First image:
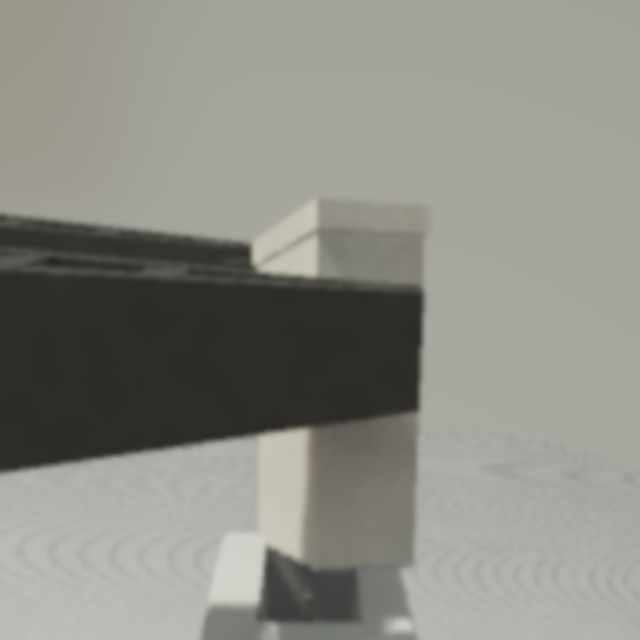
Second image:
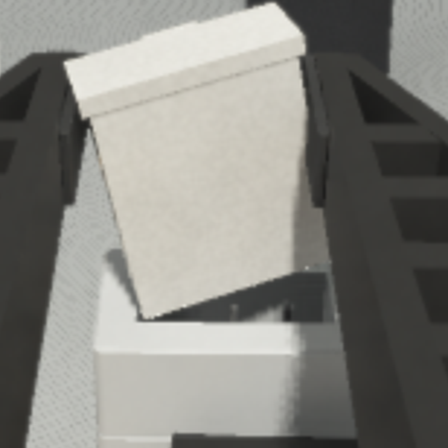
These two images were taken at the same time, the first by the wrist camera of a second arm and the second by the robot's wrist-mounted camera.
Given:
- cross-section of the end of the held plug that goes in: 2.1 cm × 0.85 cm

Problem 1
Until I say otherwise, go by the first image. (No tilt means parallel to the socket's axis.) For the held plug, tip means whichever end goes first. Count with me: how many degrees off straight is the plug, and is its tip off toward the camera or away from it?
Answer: 11 degrees, toward the camera.

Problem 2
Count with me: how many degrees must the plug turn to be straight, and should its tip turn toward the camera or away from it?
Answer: 11 degrees, away from the camera.

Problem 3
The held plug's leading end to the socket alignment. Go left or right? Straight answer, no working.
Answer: left

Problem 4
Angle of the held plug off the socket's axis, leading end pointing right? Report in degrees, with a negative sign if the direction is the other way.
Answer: 0

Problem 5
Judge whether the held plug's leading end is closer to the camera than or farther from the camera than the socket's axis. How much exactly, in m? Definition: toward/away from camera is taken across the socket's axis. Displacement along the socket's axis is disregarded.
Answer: 0.0007 m farther

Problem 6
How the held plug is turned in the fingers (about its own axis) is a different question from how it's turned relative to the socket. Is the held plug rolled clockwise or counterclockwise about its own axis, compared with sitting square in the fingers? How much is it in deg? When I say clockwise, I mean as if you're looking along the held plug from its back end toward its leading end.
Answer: 15° counterclockwise

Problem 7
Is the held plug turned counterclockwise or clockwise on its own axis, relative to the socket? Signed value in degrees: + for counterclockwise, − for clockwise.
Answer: +15

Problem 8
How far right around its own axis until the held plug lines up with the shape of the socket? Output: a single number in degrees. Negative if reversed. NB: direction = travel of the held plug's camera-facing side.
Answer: -15
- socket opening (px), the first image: (309, 580)
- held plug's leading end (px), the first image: (329, 554)
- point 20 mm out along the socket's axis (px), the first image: (309, 349)
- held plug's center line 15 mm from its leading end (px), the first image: (331, 380)
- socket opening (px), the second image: (234, 296)
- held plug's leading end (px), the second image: (227, 269)
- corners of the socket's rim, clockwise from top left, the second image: (139, 270), (326, 272), (335, 324), (135, 322)
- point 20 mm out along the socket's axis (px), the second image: (238, 139)
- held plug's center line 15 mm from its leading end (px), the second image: (203, 155)
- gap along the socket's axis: 0.0022 m
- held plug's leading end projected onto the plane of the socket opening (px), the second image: (227, 285)
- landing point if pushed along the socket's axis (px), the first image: (329, 577)
